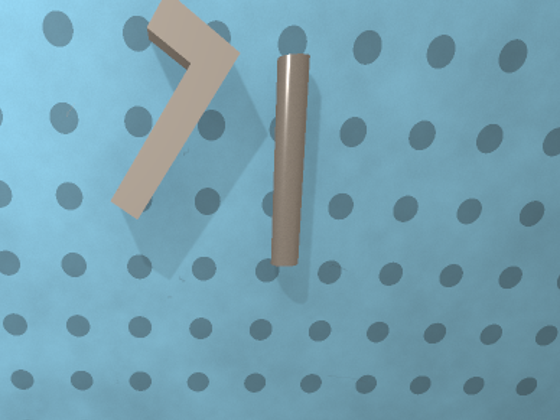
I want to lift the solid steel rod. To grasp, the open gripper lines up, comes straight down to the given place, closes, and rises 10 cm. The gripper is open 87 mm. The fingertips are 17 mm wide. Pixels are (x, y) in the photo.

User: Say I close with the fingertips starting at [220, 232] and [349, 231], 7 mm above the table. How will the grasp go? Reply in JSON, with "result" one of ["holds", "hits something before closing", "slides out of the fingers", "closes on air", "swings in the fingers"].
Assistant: {"result": "holds"}
